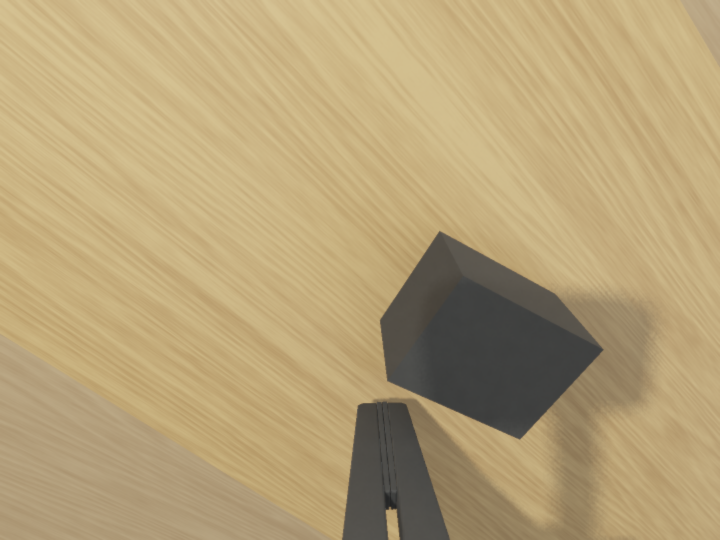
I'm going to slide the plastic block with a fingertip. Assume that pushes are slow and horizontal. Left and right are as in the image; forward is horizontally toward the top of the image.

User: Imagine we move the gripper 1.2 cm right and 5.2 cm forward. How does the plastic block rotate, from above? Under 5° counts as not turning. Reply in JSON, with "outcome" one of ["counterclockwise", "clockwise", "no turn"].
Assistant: {"outcome": "clockwise"}
